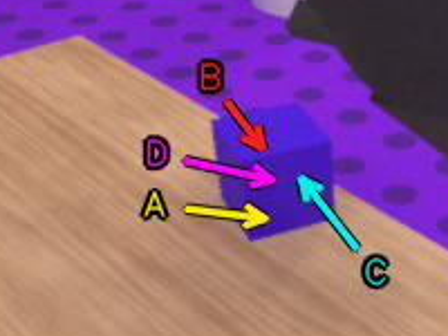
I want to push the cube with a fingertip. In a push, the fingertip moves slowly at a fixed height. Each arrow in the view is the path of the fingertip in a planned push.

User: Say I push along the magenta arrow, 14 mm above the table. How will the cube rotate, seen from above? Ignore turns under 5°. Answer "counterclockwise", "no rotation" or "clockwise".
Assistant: counterclockwise
